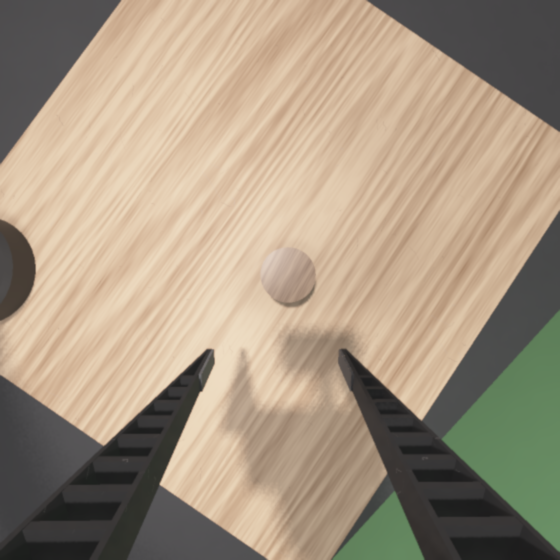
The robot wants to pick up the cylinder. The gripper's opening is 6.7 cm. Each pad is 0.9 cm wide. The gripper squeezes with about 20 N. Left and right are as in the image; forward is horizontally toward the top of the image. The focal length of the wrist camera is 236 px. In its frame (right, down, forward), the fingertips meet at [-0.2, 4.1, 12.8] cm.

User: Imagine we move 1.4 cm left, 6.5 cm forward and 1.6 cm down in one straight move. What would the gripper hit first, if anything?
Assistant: Nothing

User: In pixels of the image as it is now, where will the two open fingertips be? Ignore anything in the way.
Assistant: [200, 241] and [308, 241]

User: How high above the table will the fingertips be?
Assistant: 5.1 cm

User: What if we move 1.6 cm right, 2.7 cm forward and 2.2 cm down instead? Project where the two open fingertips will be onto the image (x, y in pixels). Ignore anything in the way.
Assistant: [249, 302] and [353, 302]

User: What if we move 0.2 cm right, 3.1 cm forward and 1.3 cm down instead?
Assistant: [224, 296] and [335, 297]
